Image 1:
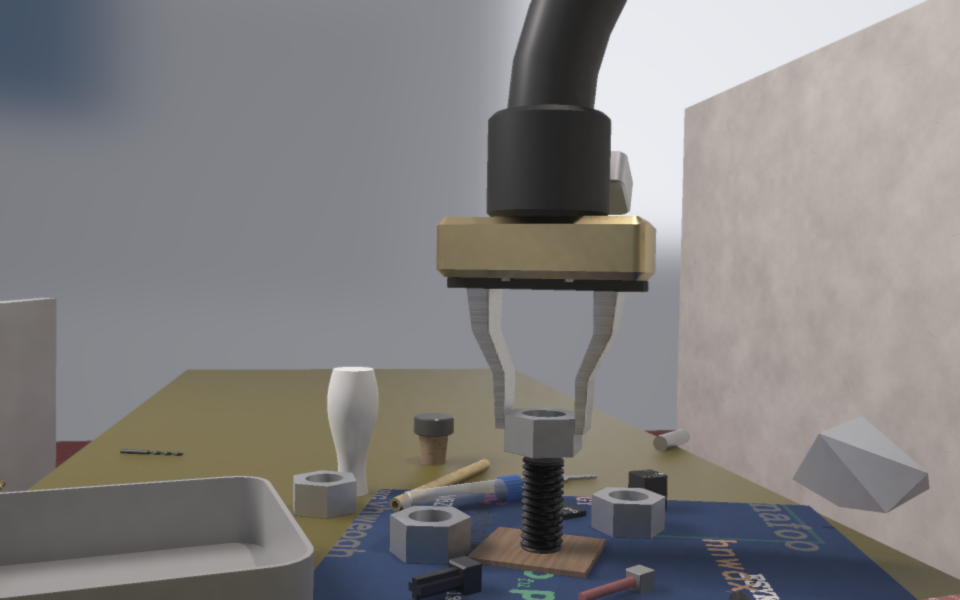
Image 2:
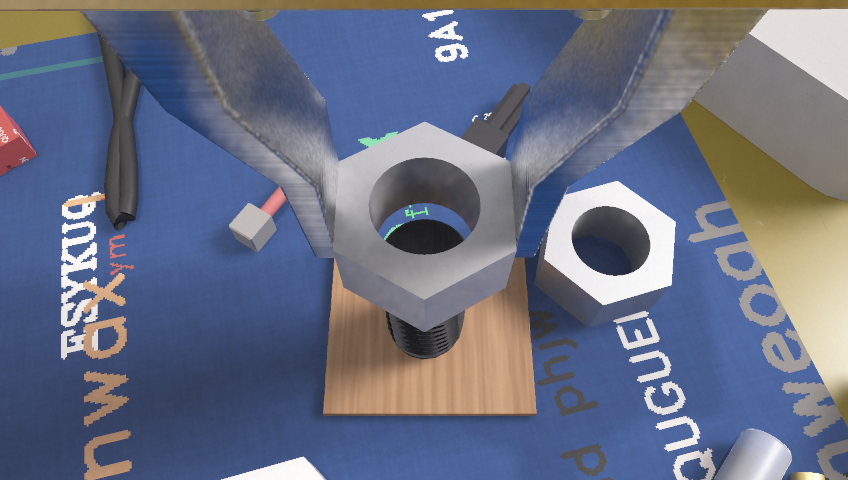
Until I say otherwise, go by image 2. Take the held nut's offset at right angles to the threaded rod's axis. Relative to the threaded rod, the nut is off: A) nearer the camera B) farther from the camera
B
